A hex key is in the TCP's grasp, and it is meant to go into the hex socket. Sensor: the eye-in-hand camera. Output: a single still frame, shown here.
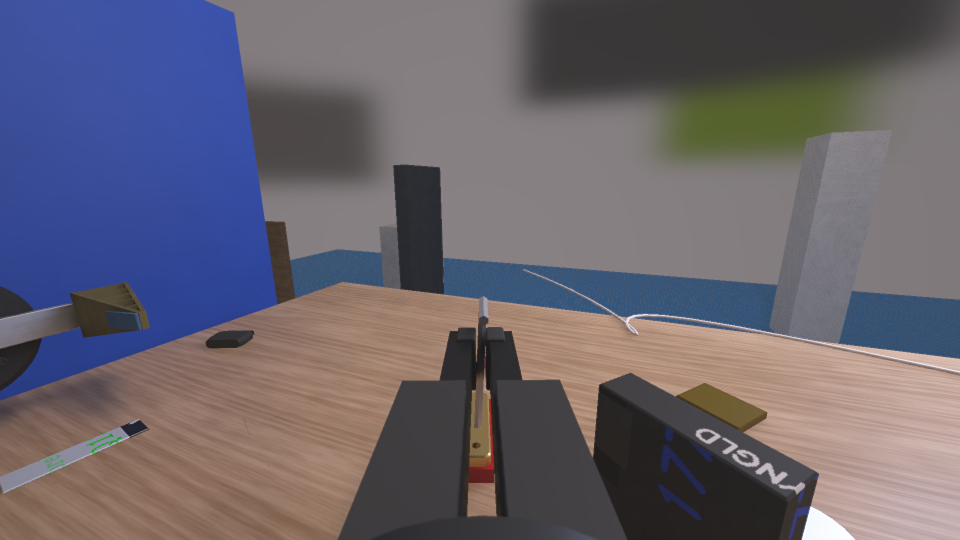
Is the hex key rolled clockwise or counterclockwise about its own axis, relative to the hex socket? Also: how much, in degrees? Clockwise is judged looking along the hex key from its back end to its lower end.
Can't tell exactly from this view: probably between 27° clockwise and 12° counterclockwise. A closer look or another angle would help.
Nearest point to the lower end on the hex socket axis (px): (476, 424)
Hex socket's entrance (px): (476, 445)
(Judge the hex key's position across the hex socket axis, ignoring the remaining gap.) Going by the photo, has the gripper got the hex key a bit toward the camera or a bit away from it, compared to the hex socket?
A bit toward the camera, 1 mm.
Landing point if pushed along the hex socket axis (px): (478, 447)
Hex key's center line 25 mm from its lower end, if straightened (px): (477, 382)
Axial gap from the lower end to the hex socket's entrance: 13 mm
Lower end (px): (477, 426)
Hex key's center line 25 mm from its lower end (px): (479, 382)
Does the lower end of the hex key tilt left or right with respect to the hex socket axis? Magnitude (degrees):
3° left
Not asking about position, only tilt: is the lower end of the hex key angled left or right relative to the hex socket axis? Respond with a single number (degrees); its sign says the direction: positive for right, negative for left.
-3
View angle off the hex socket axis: 50°
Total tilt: 3°
